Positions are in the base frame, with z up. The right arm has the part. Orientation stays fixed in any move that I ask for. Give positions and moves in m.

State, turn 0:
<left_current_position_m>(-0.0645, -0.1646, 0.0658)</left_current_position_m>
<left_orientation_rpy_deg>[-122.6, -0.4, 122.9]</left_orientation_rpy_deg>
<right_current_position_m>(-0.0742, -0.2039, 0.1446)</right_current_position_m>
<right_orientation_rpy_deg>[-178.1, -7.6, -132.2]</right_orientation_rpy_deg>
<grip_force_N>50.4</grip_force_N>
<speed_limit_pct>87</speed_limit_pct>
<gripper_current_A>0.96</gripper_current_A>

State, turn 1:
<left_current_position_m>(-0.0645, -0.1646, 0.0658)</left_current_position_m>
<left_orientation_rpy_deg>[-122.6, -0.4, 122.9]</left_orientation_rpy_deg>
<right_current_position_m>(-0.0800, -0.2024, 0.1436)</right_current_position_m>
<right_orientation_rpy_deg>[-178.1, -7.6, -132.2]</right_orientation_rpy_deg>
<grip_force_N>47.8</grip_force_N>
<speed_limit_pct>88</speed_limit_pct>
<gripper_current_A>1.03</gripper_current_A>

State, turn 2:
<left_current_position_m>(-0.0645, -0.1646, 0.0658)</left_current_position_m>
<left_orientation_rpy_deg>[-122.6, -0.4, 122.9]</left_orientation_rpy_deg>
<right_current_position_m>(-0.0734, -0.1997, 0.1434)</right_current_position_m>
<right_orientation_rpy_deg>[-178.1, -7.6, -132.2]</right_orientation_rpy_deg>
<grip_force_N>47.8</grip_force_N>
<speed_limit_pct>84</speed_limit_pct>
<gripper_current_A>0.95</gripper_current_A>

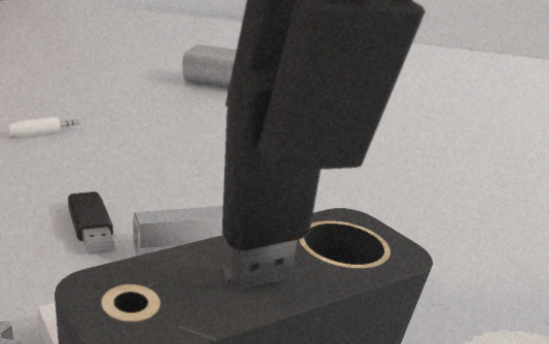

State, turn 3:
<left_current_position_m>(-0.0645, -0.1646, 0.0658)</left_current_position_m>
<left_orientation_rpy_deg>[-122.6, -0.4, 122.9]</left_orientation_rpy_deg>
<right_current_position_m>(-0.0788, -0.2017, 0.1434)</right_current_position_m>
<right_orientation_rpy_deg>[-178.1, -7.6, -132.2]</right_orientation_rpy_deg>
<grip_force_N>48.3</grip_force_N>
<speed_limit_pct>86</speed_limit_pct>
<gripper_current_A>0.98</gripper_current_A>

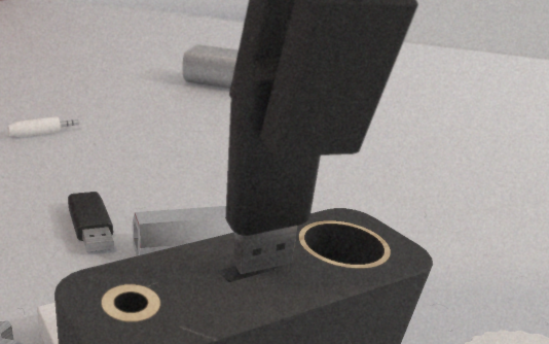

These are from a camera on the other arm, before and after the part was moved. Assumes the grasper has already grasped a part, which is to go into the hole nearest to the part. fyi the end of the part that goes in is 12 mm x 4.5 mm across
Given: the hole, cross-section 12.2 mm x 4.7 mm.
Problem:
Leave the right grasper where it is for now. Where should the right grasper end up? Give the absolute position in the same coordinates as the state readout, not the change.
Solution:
(-0.0788, -0.2017, 0.1434)

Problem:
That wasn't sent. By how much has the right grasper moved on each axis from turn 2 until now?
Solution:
(-0.0054, -0.0020, 0.0000)

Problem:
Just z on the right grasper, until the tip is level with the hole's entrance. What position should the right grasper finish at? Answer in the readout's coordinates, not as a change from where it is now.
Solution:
(-0.0788, -0.2017, 0.1424)
